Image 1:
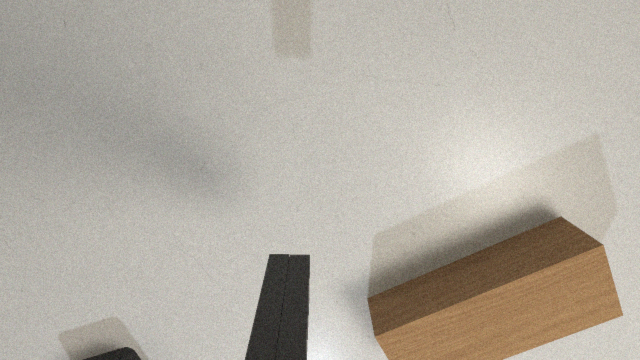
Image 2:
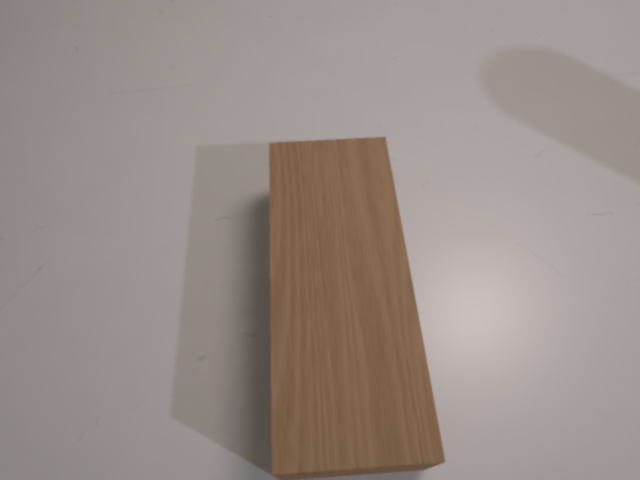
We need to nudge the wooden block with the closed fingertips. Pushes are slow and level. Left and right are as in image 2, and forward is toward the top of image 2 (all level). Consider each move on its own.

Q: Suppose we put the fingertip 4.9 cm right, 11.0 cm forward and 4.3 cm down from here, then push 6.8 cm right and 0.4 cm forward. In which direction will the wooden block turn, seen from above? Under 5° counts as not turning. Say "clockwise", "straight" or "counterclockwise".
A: clockwise

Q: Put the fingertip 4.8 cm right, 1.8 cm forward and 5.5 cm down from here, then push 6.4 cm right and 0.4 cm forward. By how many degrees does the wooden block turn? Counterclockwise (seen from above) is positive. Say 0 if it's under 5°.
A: 34

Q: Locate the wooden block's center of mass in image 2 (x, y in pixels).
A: (338, 290)

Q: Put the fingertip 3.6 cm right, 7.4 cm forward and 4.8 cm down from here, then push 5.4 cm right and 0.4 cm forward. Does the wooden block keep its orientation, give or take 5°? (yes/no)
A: yes

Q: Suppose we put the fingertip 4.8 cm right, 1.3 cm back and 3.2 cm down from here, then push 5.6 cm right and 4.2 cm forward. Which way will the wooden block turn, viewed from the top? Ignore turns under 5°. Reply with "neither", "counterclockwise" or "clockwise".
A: counterclockwise

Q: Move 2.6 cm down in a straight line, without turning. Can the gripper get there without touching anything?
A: Yes.
